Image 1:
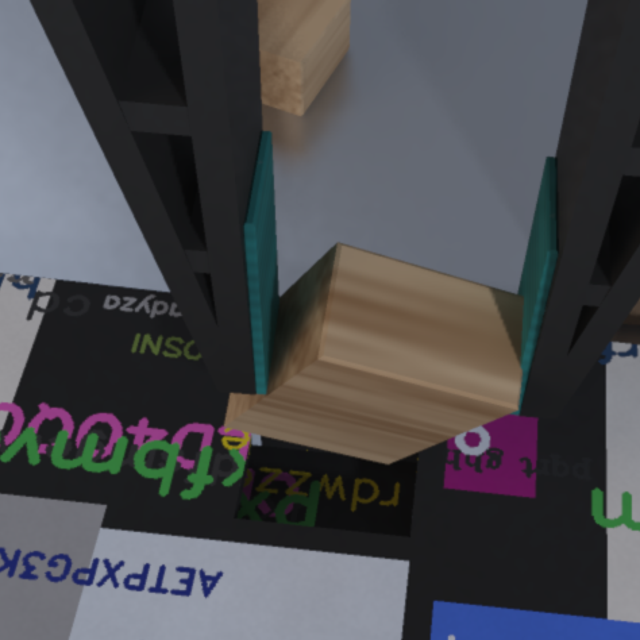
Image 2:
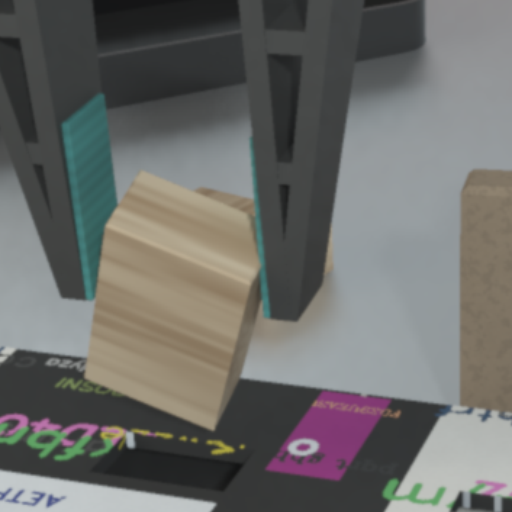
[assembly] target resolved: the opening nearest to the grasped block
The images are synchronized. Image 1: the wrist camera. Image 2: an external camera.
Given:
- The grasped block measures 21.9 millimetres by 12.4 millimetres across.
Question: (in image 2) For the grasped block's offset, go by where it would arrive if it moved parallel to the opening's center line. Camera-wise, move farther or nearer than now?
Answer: Nearer
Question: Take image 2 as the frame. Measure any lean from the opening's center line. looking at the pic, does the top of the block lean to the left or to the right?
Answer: right
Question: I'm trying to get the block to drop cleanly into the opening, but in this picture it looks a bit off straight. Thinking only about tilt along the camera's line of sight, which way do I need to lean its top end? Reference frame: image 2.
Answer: Away from the camera
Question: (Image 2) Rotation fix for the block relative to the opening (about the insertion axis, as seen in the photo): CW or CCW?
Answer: CW
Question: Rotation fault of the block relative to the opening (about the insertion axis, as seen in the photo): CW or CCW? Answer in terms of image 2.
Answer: CCW
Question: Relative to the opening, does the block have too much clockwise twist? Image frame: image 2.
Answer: No.
